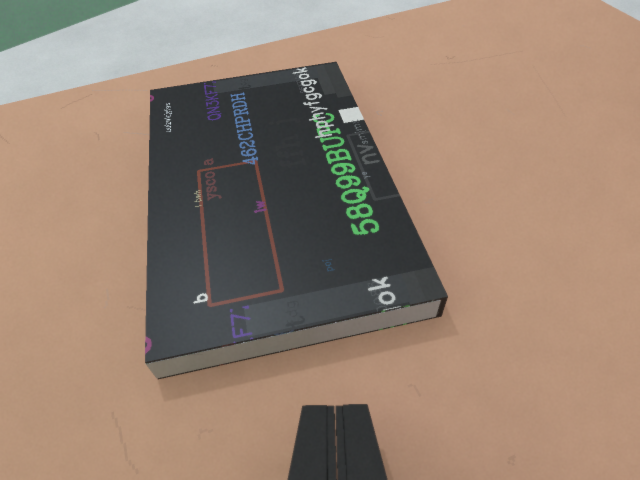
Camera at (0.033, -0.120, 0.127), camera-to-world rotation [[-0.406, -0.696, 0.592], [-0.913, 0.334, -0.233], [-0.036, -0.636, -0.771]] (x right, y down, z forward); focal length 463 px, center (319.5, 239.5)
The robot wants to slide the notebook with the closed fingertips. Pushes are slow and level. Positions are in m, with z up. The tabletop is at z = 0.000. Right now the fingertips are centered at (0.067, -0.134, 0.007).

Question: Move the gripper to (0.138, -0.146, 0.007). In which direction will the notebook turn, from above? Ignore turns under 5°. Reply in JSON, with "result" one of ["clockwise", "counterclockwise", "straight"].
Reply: {"result": "straight"}

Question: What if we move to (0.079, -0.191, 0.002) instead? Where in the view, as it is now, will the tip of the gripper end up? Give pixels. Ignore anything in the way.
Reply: (488, 315)

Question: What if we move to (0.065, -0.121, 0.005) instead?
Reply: (287, 462)

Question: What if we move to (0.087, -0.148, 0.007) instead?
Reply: (348, 341)

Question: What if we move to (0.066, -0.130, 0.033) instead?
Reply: (314, 402)

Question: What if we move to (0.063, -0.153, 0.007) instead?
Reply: (406, 411)
